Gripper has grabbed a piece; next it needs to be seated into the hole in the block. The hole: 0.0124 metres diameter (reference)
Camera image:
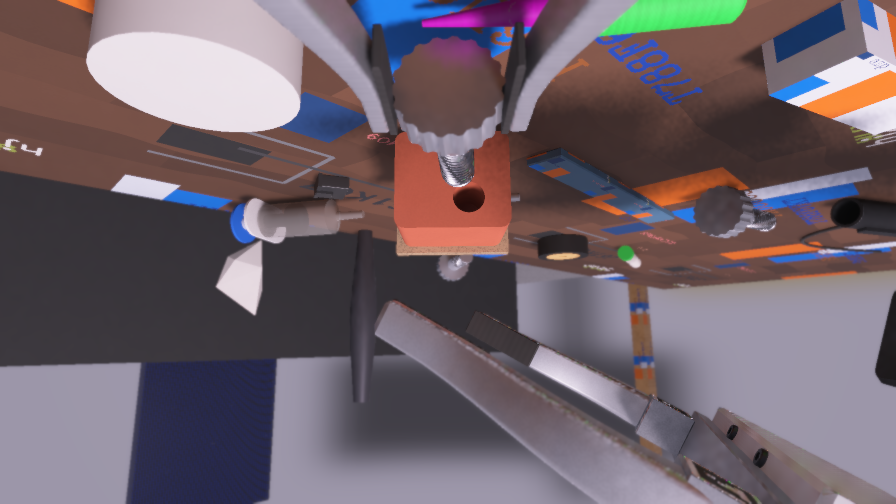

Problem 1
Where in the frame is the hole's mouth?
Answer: (468, 196)
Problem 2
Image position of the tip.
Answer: (458, 172)
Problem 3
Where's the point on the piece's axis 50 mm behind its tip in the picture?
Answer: (447, 89)
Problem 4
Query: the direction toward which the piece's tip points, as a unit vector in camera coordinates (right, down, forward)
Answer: [0.07, 0.26, 0.96]
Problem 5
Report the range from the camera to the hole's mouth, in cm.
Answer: 18.8 cm
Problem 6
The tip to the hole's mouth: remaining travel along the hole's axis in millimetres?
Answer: 18.2 mm
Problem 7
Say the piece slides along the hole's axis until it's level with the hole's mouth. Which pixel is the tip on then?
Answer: (457, 188)
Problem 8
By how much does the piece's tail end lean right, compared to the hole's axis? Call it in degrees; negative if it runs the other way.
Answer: -4
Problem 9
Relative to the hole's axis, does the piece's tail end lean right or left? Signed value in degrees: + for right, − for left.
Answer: -4
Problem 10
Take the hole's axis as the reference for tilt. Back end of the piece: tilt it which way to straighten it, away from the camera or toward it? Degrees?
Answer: Toward the camera, 4°
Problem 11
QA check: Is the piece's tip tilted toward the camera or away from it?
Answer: The tip is tilted 4° toward the camera.
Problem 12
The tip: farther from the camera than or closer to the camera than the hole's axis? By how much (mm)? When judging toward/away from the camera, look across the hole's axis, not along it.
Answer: farther, 3.0 mm
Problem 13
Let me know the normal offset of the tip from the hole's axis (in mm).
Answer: 5.6 mm
